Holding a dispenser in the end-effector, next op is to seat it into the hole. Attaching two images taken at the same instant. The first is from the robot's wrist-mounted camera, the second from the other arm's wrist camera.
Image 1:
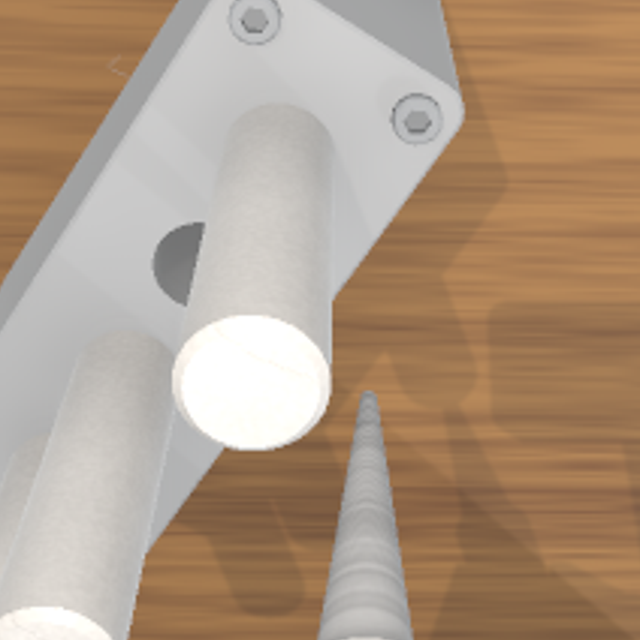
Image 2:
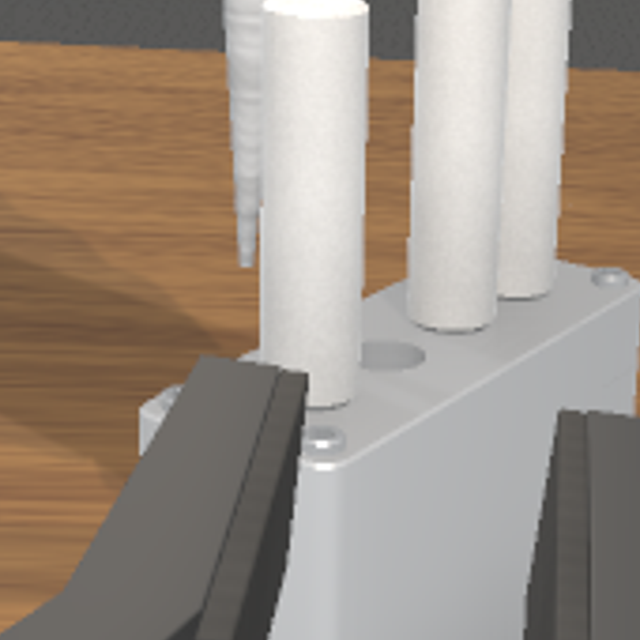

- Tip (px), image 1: (368, 397)
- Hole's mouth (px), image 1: (201, 266)
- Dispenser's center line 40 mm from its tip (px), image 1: (365, 598)
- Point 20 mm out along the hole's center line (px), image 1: (185, 341)
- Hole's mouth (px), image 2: (384, 355)
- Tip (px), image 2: (246, 265)
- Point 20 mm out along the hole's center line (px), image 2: (388, 230)
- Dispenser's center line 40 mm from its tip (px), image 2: (253, 13)
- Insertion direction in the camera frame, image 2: [-0.07, 0.94, 0.34]
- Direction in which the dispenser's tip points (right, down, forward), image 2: [-0.09, 0.94, 0.34]
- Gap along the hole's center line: 8.6 mm
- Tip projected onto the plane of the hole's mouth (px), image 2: (246, 317)
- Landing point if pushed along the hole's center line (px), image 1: (367, 364)
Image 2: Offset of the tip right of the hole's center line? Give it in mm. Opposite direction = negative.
-21.3
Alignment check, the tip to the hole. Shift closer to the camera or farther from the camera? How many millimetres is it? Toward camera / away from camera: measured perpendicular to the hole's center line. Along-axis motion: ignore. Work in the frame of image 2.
Closer, 15.7 mm
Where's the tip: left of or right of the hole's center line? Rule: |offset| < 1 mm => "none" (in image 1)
Right
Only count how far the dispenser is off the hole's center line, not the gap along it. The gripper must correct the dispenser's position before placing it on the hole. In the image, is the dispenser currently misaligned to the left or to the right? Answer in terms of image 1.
To the right
